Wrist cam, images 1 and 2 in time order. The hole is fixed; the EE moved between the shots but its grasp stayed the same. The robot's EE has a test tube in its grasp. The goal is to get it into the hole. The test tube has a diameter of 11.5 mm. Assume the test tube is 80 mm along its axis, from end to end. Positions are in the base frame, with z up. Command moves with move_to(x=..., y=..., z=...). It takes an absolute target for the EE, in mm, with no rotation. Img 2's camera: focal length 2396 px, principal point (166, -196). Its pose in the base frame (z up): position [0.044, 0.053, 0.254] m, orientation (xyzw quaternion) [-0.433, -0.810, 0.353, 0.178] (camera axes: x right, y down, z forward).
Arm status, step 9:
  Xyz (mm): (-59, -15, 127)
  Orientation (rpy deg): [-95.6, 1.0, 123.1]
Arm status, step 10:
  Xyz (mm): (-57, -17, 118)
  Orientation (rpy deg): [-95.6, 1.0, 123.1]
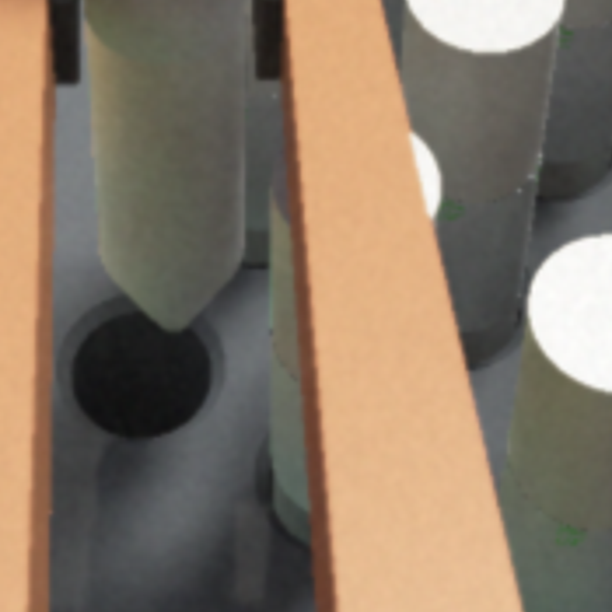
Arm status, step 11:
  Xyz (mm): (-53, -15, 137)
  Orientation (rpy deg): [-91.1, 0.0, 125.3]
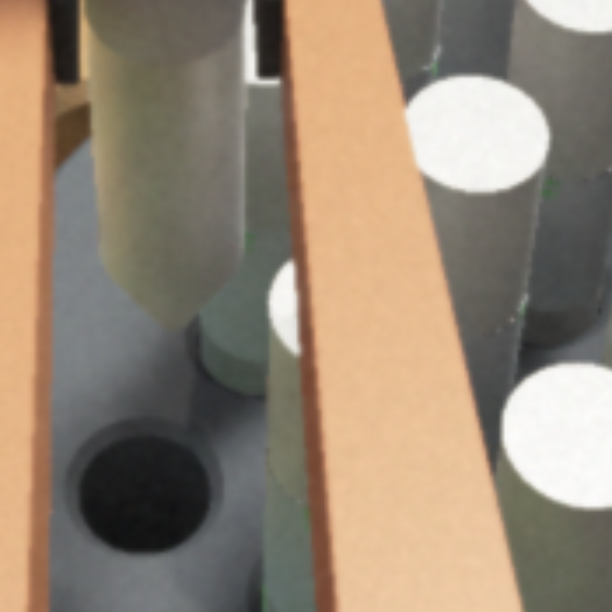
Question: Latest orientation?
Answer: [-91.1, 0.0, 125.3]
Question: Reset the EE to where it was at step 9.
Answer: move_to(x=-59, y=-15, z=127)
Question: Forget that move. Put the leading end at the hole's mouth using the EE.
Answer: move_to(x=-52, y=-18, z=110)
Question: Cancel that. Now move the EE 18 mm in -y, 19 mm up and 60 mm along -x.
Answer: move_to(x=-113, y=-33, z=156)
